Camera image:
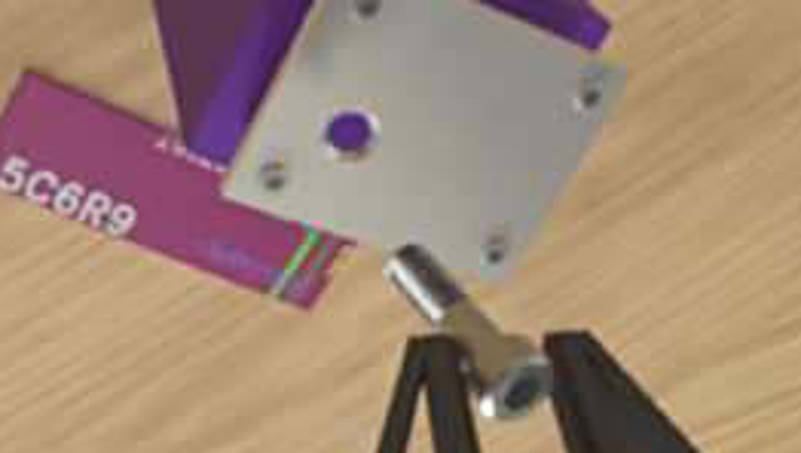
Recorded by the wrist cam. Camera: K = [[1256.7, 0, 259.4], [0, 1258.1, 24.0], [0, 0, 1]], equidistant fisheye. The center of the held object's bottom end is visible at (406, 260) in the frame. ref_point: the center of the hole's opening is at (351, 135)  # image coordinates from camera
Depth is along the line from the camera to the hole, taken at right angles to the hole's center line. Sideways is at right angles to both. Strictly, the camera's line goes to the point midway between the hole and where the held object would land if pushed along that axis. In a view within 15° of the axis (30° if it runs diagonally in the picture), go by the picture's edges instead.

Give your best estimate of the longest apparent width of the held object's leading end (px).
46
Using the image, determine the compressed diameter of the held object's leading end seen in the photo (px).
32
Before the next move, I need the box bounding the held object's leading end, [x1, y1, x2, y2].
[385, 241, 426, 280]
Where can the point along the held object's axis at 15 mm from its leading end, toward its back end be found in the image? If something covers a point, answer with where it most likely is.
(467, 330)
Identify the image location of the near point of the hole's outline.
(342, 117)
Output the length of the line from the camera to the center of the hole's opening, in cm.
18.1 cm
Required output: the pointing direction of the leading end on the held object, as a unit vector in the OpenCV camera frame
[-0.38, -0.40, 0.83]
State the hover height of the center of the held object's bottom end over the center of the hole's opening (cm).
3.00
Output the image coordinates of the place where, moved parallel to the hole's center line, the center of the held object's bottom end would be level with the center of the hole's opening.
(351, 146)
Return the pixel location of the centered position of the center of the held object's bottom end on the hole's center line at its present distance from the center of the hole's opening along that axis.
(406, 249)
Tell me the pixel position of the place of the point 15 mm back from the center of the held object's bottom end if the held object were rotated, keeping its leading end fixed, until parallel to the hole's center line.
(440, 332)
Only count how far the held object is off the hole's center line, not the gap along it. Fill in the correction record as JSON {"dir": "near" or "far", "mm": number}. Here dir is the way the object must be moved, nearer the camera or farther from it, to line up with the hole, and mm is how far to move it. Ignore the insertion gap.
{"dir": "near", "mm": 1.6}
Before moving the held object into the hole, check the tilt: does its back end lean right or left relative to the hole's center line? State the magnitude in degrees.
11 degrees right
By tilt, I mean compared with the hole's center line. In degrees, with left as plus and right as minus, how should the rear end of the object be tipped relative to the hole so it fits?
+11°
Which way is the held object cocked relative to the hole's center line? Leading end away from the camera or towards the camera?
Towards
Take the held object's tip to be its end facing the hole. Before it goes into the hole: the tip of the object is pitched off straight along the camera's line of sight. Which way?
Toward the lens
